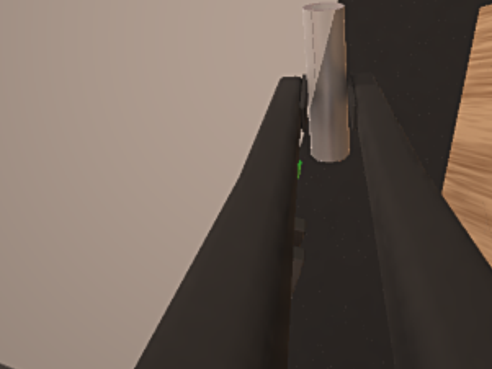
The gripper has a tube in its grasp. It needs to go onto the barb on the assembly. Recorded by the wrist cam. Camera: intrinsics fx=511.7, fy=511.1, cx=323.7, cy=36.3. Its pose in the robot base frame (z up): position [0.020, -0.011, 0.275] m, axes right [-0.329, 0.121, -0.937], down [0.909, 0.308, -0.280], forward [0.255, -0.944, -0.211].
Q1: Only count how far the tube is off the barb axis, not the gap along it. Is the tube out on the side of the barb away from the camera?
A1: No
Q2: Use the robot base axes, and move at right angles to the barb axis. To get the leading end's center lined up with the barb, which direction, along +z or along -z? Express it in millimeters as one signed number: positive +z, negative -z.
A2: 7.9
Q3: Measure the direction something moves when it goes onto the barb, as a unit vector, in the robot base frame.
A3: [1.00, 0.00, -0.03]
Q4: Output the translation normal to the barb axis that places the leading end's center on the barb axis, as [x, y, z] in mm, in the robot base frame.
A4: [0.2, -5.5, 7.9]
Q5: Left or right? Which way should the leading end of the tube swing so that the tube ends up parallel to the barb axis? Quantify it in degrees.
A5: 20° left
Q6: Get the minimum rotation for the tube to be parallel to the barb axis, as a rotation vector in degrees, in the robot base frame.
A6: [0, -20, -3]
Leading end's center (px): (330, 153)
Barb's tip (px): (293, 161)
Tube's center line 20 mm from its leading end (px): (327, 85)
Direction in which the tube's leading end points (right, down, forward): [0.05, 0.96, 0.26]
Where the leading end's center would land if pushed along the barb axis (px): (321, 177)
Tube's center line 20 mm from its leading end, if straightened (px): (353, 88)
